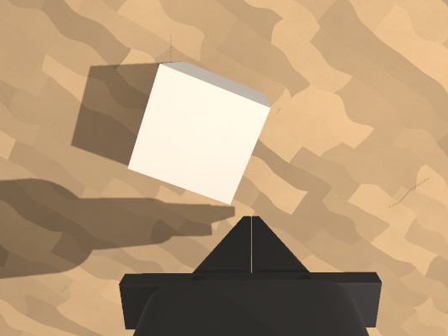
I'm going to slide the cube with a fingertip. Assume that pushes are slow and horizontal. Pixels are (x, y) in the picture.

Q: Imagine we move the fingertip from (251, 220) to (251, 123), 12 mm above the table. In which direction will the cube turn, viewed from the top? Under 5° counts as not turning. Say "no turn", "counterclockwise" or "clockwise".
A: counterclockwise
